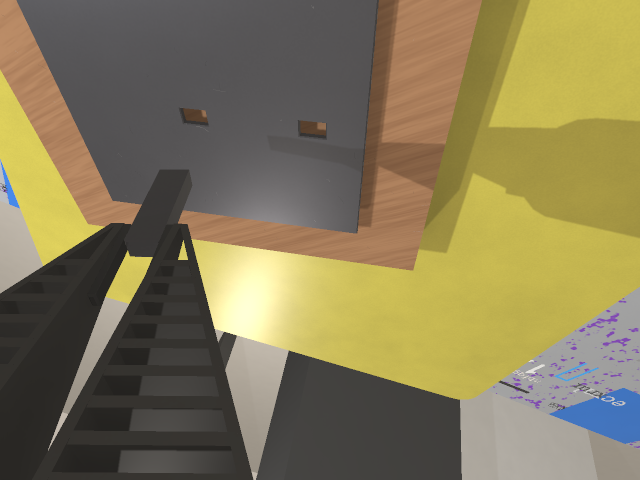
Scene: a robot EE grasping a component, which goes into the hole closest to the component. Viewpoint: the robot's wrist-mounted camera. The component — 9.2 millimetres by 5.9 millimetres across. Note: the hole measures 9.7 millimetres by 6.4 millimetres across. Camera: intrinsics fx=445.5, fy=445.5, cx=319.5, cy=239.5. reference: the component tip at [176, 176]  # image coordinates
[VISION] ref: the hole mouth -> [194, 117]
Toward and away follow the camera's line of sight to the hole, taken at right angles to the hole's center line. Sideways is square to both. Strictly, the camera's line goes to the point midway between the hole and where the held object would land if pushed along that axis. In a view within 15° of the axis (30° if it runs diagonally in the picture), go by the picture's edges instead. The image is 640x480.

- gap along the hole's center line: 0.032 m
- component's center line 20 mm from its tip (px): [159, 215]
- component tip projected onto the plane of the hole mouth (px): [211, 120]
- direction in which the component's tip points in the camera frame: [0.00, -0.66, 0.76]
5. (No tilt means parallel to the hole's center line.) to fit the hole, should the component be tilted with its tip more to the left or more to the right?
right
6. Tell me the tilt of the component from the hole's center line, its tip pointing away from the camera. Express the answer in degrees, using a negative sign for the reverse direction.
12
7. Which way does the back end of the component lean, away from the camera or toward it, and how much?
Toward the camera, 12 degrees.
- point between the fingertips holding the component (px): [151, 229]
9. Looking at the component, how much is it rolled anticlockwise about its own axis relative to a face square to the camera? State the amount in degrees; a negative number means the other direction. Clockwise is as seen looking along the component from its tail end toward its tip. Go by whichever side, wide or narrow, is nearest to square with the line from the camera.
30
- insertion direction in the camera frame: [0.18, -0.74, 0.65]
